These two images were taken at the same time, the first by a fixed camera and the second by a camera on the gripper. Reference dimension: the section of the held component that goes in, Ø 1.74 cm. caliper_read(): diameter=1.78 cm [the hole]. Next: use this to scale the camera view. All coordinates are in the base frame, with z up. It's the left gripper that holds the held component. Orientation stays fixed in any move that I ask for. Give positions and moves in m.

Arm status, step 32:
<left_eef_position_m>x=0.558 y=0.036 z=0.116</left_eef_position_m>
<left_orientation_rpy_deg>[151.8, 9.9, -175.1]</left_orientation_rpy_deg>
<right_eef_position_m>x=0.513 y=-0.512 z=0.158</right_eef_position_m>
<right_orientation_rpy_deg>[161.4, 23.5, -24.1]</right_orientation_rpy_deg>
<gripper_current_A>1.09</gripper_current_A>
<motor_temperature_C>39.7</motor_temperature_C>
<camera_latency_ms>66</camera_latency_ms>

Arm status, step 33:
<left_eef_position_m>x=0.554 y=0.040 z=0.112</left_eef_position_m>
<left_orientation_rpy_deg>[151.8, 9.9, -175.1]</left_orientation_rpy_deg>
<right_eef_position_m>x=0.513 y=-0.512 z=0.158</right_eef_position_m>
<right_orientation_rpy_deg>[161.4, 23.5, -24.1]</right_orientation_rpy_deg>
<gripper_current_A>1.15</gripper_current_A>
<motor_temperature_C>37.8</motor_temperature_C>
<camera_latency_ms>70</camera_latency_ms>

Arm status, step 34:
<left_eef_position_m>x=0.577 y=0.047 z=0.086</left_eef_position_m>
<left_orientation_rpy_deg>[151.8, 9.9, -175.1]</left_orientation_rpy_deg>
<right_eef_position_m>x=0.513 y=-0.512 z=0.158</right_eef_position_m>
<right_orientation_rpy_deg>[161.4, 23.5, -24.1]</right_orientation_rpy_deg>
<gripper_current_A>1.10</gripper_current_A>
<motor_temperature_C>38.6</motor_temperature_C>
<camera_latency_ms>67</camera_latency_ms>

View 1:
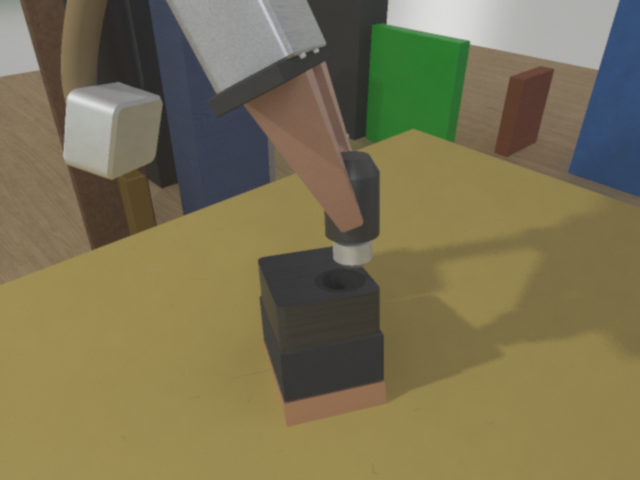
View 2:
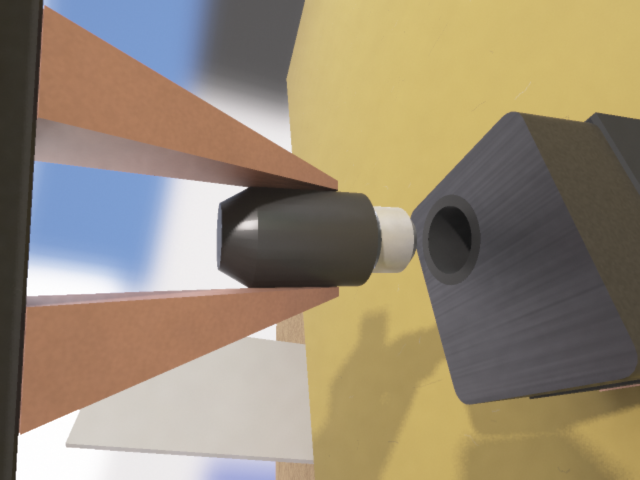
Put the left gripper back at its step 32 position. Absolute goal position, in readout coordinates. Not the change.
x=0.558 y=0.036 z=0.116
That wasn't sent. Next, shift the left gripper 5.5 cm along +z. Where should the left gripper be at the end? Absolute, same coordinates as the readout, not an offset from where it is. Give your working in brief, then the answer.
Now at x=0.577 y=0.047 z=0.086
Move by x=0.000 y=0.000 z=0.055
x: 0.577 + 0.000 = 0.577
y: 0.047 + 0.000 = 0.047
z: 0.086 + 0.055 = 0.141
=> x=0.577 y=0.047 z=0.141
